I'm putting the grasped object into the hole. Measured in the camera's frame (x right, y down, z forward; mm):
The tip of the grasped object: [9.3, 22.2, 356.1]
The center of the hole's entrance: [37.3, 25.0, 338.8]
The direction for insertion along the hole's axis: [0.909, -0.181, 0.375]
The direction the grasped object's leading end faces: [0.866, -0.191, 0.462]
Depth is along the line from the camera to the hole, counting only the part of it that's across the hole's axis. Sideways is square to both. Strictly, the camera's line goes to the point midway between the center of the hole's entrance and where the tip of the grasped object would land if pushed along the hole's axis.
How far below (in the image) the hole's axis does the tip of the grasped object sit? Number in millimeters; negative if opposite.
-10
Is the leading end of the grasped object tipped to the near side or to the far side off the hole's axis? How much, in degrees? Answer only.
5.3° to the far side
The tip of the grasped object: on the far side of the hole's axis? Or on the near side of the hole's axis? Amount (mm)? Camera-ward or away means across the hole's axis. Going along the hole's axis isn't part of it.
25 mm to the far side
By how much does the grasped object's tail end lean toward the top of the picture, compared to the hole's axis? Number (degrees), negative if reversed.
-1.5
